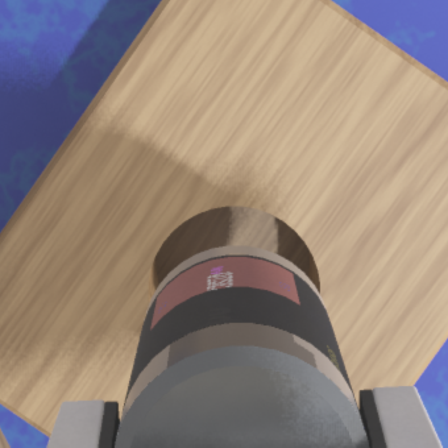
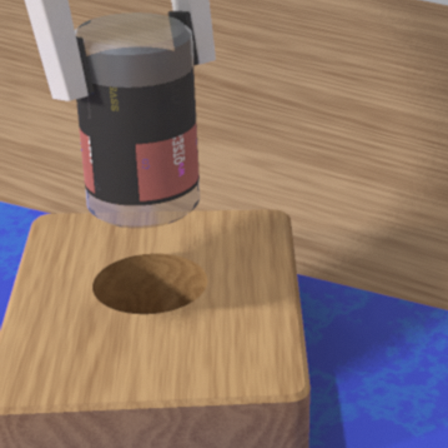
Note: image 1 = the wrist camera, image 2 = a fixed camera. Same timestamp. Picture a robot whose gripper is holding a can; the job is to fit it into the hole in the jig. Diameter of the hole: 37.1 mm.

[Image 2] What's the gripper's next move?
It's lined up and straight, so guide it straight in.
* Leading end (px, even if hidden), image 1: (236, 334)
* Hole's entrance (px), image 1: (234, 291)
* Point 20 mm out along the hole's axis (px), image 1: (235, 318)
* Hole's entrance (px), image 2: (150, 282)
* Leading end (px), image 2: (144, 205)
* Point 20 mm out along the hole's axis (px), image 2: (147, 229)
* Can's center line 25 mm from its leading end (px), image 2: (139, 132)
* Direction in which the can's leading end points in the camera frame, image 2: [-0.03, 0.89, 0.45]
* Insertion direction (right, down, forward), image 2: [-0.05, 0.88, 0.47]
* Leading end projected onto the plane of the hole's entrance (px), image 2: (149, 281)
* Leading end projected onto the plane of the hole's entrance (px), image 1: (234, 294)
